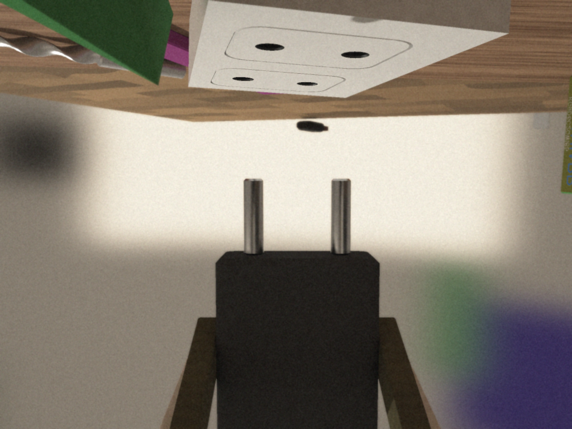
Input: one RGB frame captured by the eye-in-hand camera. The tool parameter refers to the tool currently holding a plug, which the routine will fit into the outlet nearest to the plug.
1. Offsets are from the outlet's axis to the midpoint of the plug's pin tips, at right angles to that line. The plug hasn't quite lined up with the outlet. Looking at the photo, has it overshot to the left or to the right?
It has overshot to the left.

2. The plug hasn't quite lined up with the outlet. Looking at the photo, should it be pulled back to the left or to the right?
It should be pulled back to the right.

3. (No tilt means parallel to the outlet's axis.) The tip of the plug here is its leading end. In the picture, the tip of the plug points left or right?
left
